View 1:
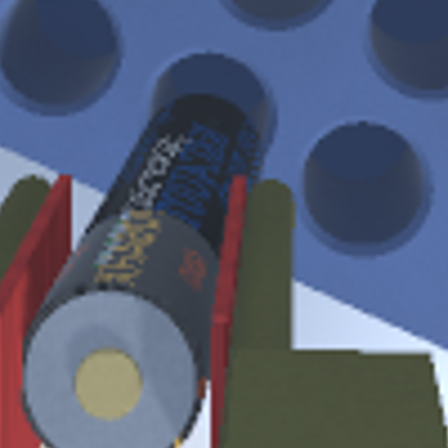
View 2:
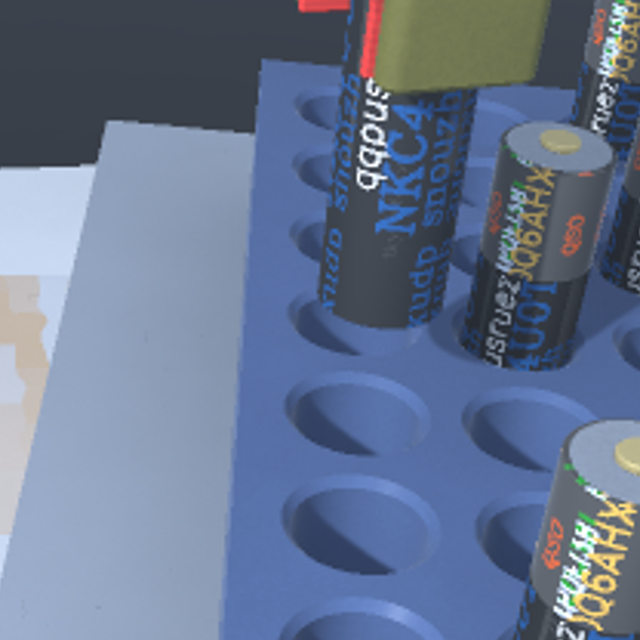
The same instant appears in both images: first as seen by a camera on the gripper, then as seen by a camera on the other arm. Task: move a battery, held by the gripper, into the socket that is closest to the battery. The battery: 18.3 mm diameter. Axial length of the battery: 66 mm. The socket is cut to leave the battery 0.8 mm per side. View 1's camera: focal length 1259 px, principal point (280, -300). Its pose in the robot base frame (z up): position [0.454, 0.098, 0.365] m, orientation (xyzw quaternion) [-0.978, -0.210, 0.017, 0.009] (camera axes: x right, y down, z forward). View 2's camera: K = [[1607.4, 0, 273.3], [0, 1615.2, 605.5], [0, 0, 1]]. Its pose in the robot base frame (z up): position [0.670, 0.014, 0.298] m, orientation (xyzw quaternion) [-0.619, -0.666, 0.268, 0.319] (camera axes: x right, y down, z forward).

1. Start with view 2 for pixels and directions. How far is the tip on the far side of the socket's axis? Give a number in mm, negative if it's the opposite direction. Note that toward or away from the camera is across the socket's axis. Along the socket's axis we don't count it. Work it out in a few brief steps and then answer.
View 2: tip at (379, 300), socket at (357, 412)
View 1: tip at (201, 155), socket at (207, 116)
Let g be the gap along the axis, d the offset away from view 2's camera, and s the offset to the right in view 2
s ≈ 0.7 mm
In view 2 it looks 16.4 mm out along the axis: 0.83 g + 0.55 d = 16.4
In view 1 it looks 0.7 mm across the axis (right is positive): -0.97 d + 0.23 s = 0.7
Solving: g = 20.1 mm, d = -0.6 mm
=> -0.6
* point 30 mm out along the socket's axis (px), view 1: (188, 182)
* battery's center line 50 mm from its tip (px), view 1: (138, 309)
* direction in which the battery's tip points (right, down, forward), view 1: [0.07, 0.03, 1.00]
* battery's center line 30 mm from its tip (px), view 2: (407, 98)
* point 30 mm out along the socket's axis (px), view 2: (384, 235)
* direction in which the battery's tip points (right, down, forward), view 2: [-0.08, 0.78, 0.62]
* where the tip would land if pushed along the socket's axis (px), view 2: (362, 415)
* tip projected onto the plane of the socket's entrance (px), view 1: (212, 114)
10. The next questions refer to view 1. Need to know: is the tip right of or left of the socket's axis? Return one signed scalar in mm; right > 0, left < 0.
0.7
